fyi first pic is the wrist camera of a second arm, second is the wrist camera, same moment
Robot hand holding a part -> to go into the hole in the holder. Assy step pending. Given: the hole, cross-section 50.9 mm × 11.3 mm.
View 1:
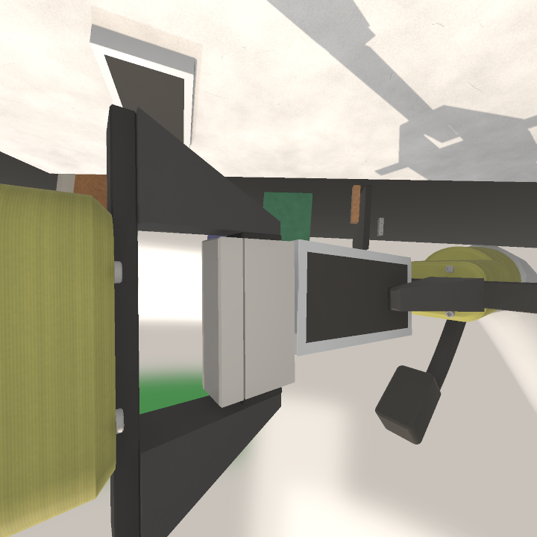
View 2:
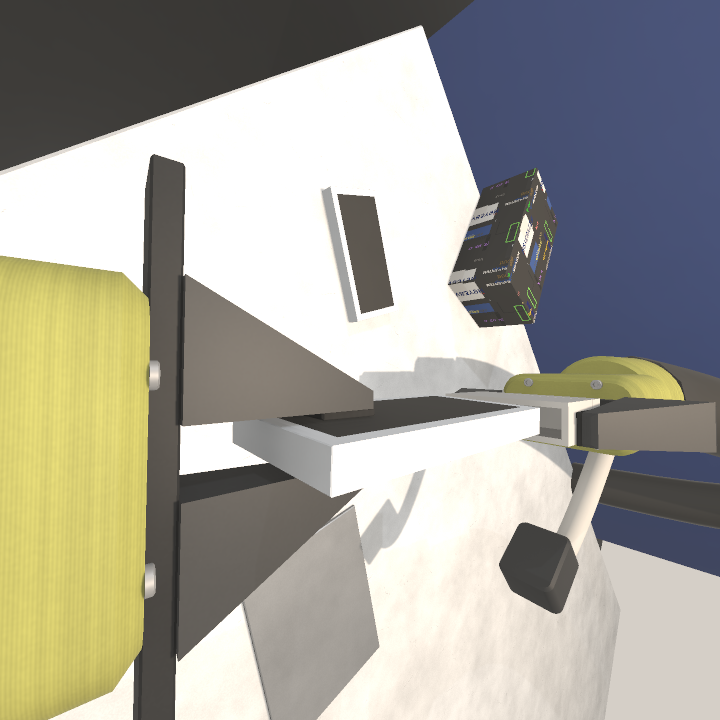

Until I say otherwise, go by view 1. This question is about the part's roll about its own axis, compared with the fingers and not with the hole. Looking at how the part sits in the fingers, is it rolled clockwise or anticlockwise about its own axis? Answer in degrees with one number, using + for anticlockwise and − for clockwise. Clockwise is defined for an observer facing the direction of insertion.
-2.5
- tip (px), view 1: (290, 296)
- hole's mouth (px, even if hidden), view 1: (282, 309)
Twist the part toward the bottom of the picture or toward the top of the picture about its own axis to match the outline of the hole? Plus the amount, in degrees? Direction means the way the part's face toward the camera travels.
down, 2.5°
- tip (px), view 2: (479, 411)
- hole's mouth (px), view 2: (497, 416)
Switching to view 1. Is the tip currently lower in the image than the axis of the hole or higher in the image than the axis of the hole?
higher
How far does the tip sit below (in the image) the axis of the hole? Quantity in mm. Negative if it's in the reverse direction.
-5.1
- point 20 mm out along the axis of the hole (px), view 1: (315, 304)
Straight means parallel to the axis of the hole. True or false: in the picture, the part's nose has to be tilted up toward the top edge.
False
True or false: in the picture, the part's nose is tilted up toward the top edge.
True
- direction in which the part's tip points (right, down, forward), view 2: [0.75, 0.02, 0.66]
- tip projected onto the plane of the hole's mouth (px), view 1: (279, 297)
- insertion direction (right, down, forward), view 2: [0.79, 0.02, 0.61]
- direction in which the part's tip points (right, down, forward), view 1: [-0.82, -0.06, -0.57]
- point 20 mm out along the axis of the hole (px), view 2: (469, 420)
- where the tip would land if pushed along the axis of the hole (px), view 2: (487, 410)
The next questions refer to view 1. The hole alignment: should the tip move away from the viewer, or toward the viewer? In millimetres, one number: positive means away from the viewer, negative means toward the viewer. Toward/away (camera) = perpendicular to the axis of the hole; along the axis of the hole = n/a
-1.0
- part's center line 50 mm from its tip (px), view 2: (400, 423)
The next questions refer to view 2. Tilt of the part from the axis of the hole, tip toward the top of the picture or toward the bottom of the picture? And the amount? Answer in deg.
up, 1.0°
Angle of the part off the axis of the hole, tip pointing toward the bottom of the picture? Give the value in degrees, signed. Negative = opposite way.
-1.0
